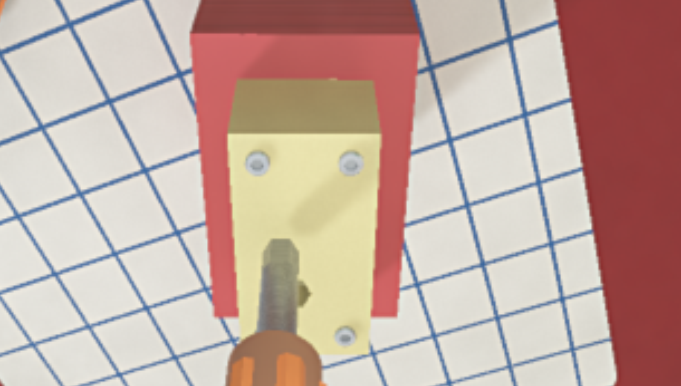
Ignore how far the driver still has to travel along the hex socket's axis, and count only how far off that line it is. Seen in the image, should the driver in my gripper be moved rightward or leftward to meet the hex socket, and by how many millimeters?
Rightward, 3 mm
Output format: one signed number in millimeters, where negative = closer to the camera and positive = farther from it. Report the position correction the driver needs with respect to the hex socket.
12
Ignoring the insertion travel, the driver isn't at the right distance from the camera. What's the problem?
It's too close to the camera.
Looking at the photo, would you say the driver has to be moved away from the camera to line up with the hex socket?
Yes
